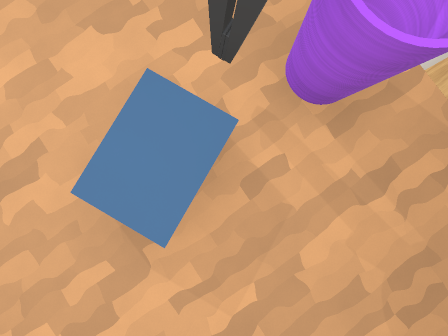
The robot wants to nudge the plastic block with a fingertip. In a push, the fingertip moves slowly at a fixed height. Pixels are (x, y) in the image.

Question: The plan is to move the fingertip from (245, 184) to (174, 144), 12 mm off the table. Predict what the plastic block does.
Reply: It slides, and turns counterclockwise by about 25° (seen from above).
